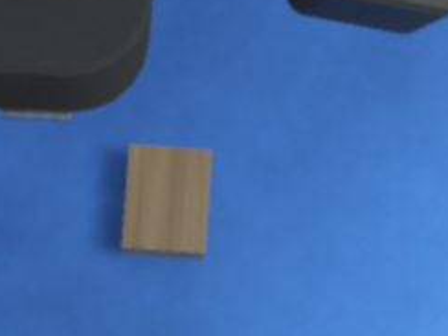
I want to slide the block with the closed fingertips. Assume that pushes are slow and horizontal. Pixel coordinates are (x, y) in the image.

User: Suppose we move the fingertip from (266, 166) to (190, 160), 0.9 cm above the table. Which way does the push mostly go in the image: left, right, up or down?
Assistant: left

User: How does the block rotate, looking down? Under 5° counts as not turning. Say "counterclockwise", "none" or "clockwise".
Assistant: counterclockwise
